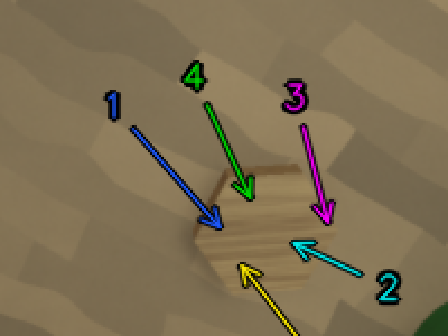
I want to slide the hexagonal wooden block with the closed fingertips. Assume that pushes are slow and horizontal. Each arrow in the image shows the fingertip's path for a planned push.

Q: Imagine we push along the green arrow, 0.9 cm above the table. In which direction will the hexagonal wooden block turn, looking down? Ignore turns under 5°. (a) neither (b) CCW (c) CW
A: a

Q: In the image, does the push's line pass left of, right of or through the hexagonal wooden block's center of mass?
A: Through it

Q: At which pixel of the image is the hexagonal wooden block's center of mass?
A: (264, 229)

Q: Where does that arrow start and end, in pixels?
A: From (207, 104) to (250, 197)
